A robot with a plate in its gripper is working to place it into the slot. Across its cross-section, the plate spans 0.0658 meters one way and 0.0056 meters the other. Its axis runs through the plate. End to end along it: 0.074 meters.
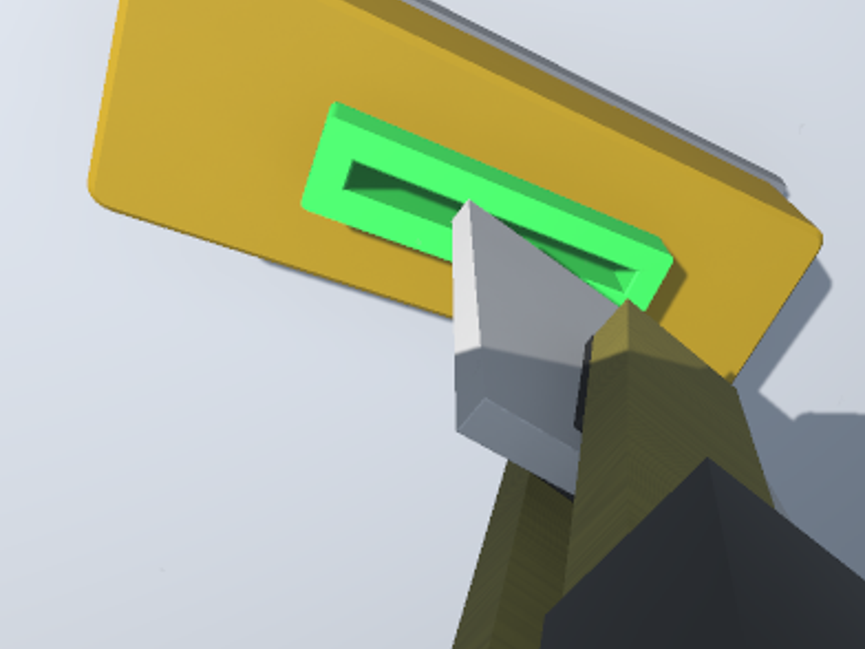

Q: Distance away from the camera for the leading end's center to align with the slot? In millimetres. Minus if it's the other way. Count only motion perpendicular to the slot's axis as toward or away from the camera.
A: -12.6
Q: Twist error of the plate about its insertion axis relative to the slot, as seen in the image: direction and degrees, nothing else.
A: clockwise 14.1°
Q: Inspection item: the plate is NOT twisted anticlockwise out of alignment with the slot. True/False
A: True
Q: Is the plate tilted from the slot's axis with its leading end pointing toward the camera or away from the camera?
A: away
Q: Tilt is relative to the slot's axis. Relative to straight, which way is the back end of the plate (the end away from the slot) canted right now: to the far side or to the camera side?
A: Camera side
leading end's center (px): (588, 300)
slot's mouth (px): (502, 234)
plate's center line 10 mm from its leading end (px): (596, 321)
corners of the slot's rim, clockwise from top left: (354, 162), (637, 272), (625, 294), (344, 190)
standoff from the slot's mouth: 17.4 mm
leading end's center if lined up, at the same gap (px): (511, 269)
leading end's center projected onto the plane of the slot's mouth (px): (574, 265)
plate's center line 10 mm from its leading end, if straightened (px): (598, 323)
